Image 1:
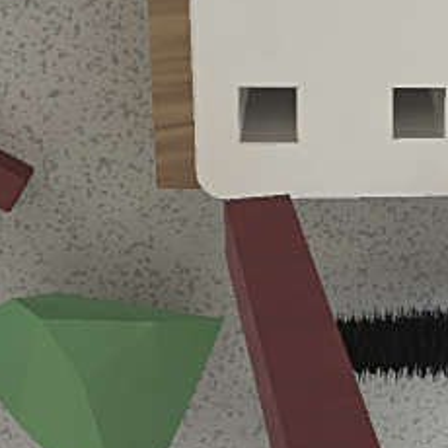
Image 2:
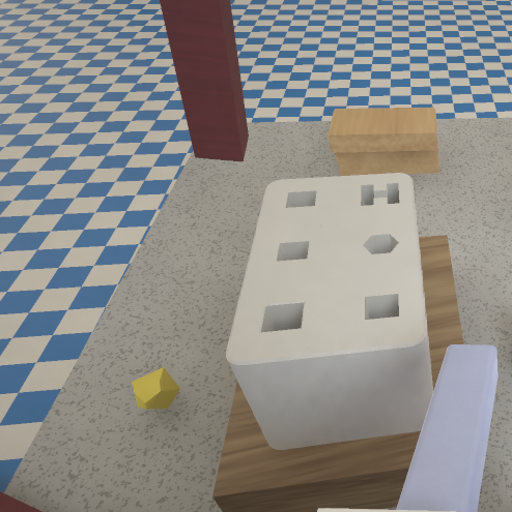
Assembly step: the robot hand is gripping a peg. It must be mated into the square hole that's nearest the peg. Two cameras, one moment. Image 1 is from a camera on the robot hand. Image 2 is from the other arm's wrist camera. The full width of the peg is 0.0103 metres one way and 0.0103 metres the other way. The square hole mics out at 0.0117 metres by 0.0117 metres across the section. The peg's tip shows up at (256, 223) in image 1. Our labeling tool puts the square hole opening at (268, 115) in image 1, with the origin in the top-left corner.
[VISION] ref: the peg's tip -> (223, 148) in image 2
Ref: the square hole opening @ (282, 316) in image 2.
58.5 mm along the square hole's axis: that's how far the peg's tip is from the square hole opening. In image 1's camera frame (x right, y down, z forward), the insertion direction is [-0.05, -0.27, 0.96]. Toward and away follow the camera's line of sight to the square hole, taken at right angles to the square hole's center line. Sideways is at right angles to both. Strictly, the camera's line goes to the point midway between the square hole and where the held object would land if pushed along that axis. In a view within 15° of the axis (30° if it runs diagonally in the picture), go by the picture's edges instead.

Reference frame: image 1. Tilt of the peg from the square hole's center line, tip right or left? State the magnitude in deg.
11 degrees left
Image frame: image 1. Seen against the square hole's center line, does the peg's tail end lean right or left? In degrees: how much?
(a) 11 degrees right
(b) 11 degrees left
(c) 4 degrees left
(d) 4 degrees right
a
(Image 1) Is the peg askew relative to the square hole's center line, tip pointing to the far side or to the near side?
Near side
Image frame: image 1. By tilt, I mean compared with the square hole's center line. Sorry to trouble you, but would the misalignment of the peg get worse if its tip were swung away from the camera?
No
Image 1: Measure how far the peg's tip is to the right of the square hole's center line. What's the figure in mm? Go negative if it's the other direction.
0.0
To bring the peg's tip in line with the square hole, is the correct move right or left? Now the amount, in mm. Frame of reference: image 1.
0.0 mm
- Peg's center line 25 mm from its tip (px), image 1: (282, 309)
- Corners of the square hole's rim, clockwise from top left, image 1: (237, 87), (296, 86), (297, 142), (239, 143)
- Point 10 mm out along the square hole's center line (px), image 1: (266, 129)
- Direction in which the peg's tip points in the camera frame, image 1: [-0.22, -0.39, 0.89]
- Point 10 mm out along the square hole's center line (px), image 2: (274, 292)
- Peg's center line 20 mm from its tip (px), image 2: (209, 73)
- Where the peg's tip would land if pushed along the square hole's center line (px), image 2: (282, 316)
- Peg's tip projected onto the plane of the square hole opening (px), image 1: (268, 116)
